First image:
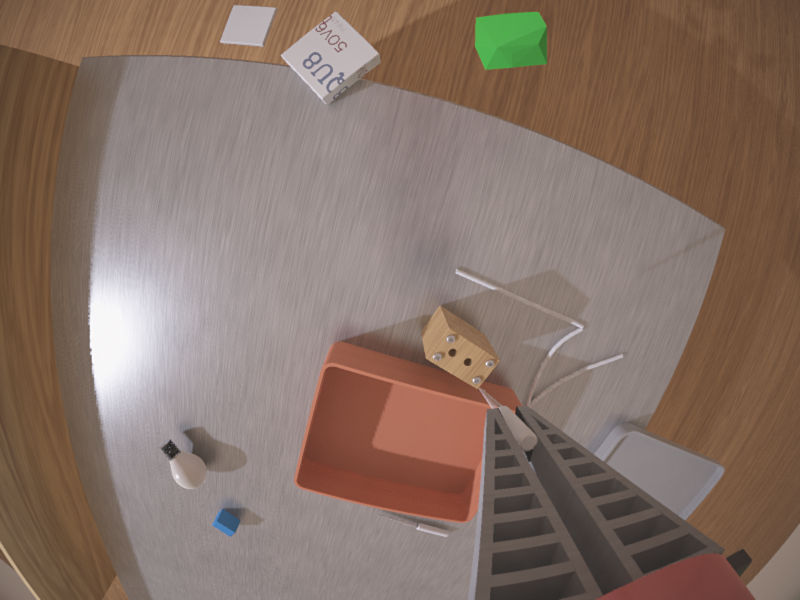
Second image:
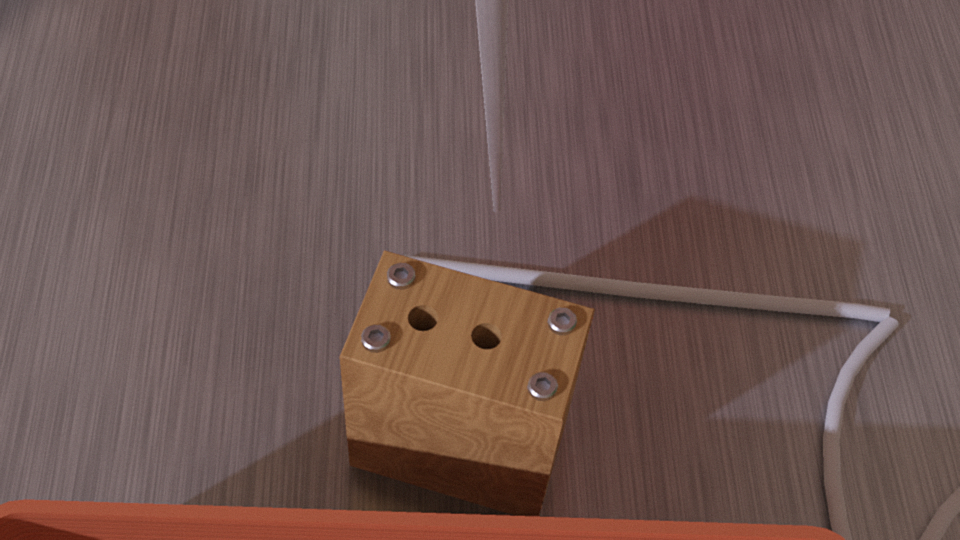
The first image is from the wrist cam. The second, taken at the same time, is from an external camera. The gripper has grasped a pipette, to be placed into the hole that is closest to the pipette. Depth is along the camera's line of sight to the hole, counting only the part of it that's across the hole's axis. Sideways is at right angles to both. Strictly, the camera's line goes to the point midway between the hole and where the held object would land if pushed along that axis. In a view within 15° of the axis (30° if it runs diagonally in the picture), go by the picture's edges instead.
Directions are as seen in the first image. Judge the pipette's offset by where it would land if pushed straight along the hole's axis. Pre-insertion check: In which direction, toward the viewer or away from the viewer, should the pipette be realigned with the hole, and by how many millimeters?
Away from the viewer, 1.4 mm
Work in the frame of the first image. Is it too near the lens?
Yes
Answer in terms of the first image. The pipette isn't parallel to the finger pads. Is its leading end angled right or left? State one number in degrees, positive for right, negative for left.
+1.1
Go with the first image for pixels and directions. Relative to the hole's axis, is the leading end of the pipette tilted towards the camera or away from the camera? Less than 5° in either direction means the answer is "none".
Away
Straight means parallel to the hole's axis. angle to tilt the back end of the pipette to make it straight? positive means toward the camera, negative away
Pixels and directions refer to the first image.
-13.8°
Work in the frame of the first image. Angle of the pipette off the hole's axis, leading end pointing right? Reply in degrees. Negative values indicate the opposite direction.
-5.9
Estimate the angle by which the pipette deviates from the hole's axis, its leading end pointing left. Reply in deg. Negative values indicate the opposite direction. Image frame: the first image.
+5.9
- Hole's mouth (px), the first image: [468, 362]
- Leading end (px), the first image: [480, 388]
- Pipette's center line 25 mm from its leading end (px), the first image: [490, 399]
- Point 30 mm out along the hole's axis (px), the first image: [476, 383]
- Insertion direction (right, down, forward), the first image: [-0.01, -0.27, 0.96]
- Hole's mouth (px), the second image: [486, 336]
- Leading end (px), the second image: [496, 210]
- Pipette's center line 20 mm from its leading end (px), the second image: [494, 112]
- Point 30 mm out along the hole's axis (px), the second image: [496, 249]
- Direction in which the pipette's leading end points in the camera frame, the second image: [0.03, 0.74, 0.67]
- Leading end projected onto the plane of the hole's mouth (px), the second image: [483, 329]
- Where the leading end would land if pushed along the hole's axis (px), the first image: [468, 360]
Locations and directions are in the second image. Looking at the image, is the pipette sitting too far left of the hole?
Yes
